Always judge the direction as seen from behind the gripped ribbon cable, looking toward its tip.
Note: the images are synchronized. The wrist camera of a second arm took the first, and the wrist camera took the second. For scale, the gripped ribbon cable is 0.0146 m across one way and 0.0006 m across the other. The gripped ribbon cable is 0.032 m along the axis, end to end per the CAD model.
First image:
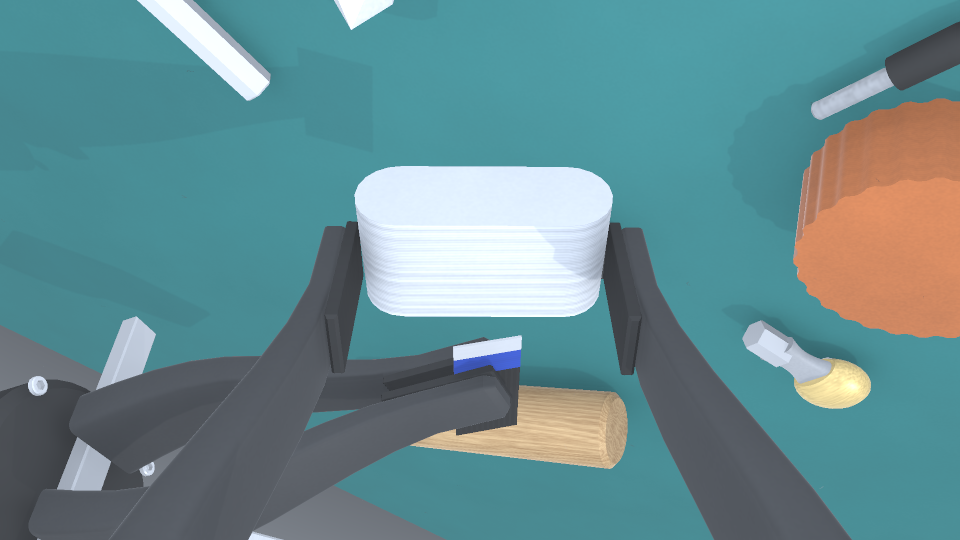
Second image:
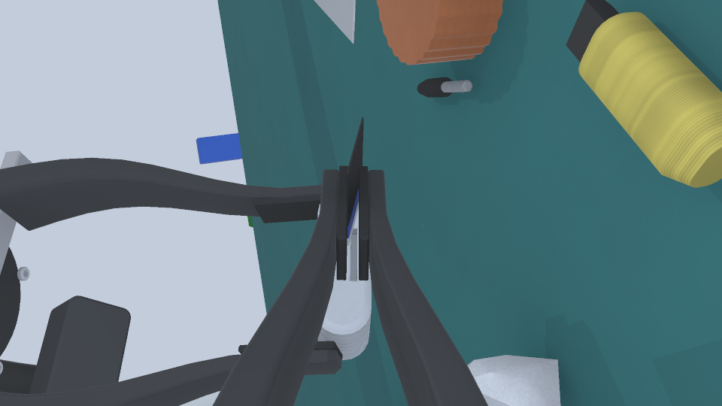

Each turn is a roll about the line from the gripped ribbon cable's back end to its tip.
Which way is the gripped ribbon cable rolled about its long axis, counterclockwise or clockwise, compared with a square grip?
Clockwise
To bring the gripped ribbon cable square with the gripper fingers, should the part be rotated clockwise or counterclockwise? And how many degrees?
Counterclockwise, 12°
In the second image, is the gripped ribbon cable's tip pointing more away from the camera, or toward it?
Away
